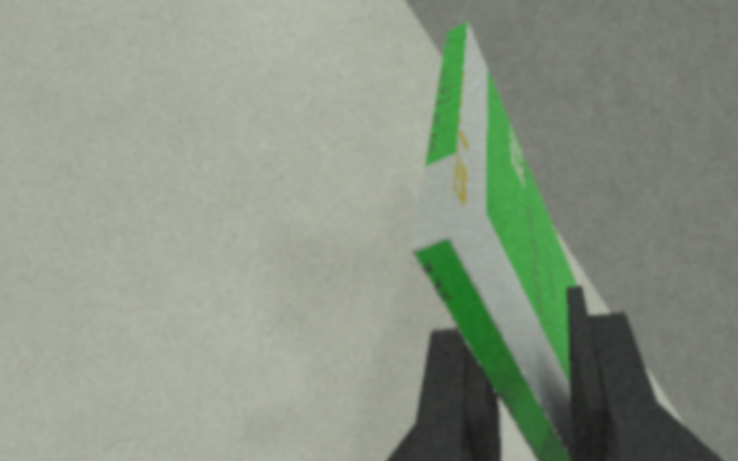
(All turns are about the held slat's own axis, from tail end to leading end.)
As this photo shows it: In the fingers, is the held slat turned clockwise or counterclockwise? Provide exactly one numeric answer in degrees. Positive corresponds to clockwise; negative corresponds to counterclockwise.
-18.1
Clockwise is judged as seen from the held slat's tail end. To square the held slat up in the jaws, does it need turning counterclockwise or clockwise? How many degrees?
Clockwise, 18.1 degrees
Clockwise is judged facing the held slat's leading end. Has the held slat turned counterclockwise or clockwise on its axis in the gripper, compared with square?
Clockwise
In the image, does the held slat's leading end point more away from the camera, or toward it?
Away
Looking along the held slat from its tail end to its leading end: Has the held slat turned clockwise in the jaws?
No
